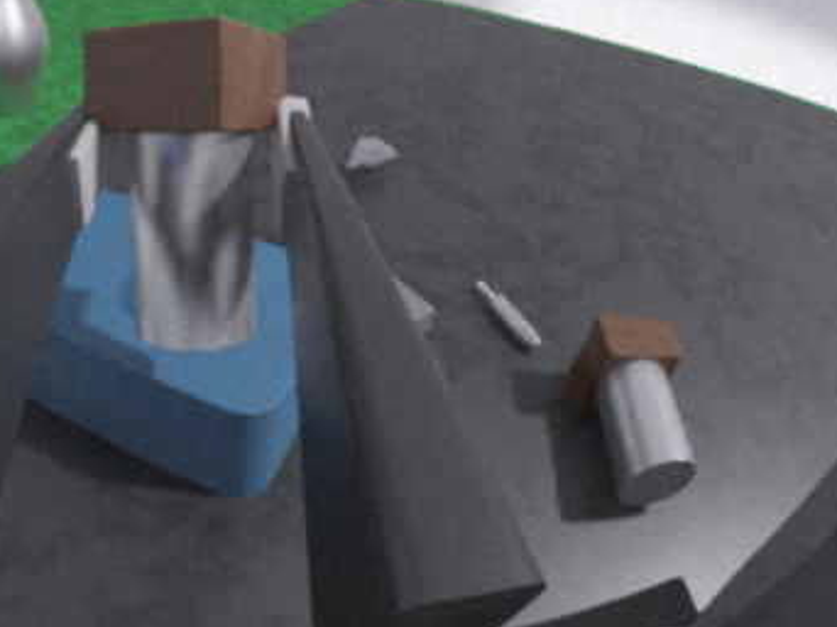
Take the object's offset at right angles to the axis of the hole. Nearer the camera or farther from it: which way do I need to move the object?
Farther from it.
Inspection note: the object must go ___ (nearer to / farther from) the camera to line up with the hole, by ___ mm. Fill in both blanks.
Farther from, 41.0 mm
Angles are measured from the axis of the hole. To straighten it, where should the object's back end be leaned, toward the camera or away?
It should be leaned toward the camera.
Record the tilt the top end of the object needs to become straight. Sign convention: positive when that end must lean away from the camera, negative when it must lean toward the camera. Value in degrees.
-25°
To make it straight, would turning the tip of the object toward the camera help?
No
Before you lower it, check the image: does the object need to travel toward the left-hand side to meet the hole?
Yes
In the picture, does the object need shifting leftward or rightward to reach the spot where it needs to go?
It needs shifting leftward.
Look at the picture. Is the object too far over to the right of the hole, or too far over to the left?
right
